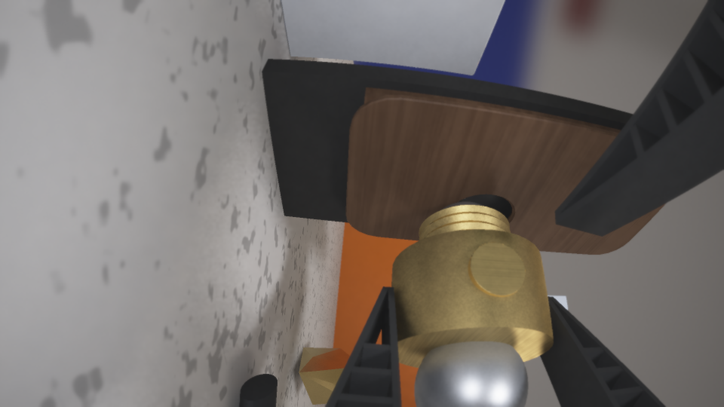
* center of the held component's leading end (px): (463, 218)
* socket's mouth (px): (481, 216)
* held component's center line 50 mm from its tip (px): (470, 357)
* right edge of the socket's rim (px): (512, 212)
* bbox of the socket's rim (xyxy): [449, 196, 512, 233]
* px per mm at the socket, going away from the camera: 1.6
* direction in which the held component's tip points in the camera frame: [0.08, -0.80, 0.60]
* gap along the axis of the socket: 2 mm
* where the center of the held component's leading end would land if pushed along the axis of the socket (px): (462, 213)
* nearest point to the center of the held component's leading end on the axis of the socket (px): (481, 220)

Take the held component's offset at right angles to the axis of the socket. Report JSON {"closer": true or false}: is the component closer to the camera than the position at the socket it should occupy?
{"closer": true}

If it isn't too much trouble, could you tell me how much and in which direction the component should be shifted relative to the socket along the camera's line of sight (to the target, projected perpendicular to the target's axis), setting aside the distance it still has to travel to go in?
3 mm away from the camera

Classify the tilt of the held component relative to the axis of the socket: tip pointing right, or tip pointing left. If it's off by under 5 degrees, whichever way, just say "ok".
ok

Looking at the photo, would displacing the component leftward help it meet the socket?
No

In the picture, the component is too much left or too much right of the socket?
Too much left
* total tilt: 0 degrees
